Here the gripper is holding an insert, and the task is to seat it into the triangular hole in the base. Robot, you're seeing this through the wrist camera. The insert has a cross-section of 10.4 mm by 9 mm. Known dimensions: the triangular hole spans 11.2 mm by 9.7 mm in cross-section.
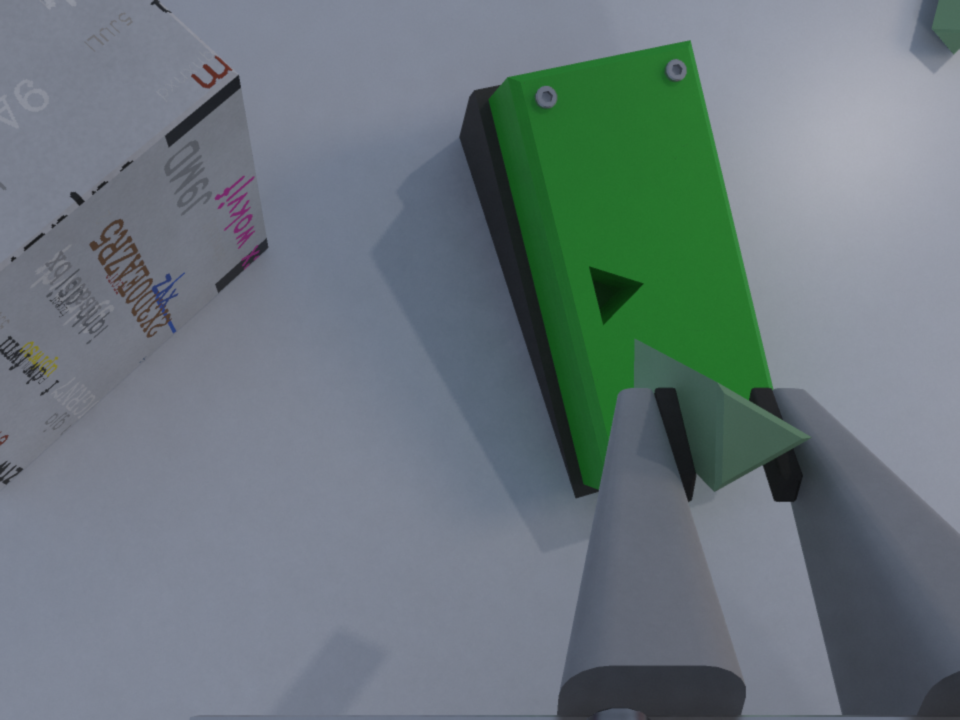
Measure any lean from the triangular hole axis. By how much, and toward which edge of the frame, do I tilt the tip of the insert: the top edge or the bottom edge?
5° toward the bottom edge

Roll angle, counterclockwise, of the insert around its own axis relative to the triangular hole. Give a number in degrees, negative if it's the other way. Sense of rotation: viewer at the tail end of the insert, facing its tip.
-14

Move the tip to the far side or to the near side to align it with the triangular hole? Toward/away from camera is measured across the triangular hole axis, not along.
Far side

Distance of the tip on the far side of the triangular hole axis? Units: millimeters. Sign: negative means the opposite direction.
-9
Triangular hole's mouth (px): (612, 291)
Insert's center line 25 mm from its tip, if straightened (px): (732, 375)

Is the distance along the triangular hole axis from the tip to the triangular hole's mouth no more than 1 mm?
No

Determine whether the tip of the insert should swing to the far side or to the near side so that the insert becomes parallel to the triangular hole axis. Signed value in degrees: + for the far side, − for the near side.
-13

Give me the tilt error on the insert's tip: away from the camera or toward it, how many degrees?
Away from the camera, 13°
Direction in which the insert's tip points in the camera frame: [0.00, -0.10, 0.99]
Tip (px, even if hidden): (654, 374)
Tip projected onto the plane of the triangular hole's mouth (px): (572, 372)
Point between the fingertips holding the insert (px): (710, 399)
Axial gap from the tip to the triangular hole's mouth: 40 mm
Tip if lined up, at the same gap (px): (703, 272)
